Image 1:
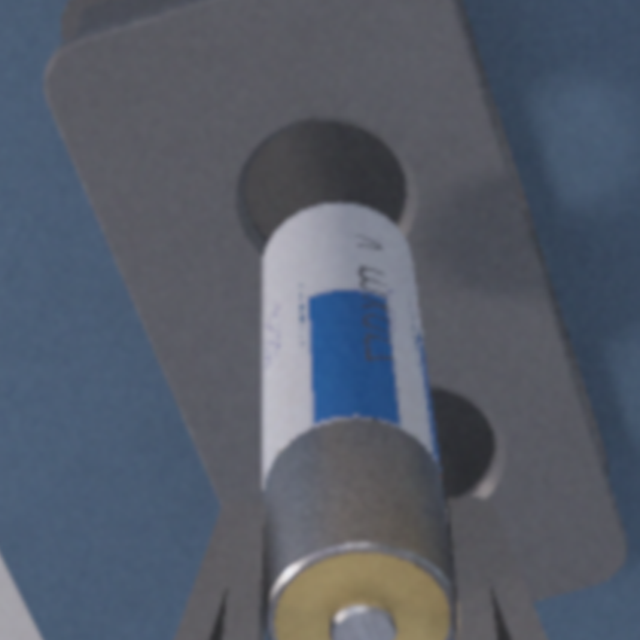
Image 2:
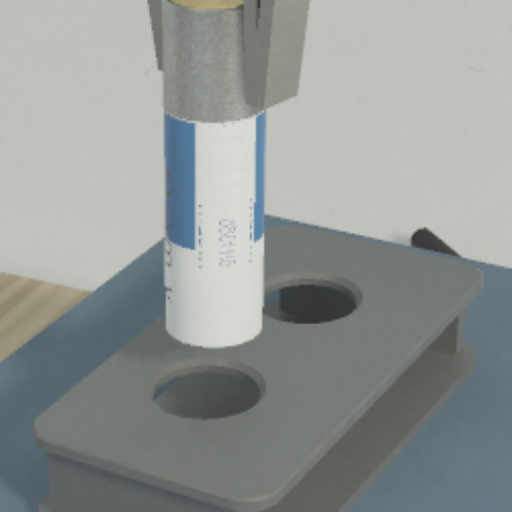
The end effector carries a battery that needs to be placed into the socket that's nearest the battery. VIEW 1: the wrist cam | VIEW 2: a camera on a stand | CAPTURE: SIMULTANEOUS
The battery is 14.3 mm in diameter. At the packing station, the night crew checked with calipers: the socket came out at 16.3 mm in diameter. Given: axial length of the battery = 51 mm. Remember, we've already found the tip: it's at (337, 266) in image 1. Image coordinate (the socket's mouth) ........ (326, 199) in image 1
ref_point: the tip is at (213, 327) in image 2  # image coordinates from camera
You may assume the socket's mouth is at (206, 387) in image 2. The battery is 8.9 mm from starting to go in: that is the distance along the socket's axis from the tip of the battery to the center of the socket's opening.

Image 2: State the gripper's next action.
Swing the battery's back end 2° toward the camera, pivoting on its tip. Move the battery 1.3 mm left and 2.4 mm toward the camera. Then push it straight in.
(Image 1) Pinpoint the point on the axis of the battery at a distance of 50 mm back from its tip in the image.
(362, 622)
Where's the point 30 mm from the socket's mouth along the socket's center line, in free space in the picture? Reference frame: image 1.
(330, 359)
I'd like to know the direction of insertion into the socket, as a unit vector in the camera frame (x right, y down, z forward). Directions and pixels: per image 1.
[0.00, -0.46, 0.89]
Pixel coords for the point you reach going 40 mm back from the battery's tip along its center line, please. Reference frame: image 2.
(214, 65)
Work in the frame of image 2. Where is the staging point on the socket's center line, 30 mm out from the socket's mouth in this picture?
(202, 205)
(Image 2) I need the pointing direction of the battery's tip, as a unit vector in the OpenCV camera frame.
[0.04, 0.85, 0.52]
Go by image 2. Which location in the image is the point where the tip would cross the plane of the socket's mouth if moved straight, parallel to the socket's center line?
(214, 379)
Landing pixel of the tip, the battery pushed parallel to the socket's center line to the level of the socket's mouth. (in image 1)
(336, 222)
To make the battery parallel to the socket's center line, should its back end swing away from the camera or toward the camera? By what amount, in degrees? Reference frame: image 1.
toward, 2°
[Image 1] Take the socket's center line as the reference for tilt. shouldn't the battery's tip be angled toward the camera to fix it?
no
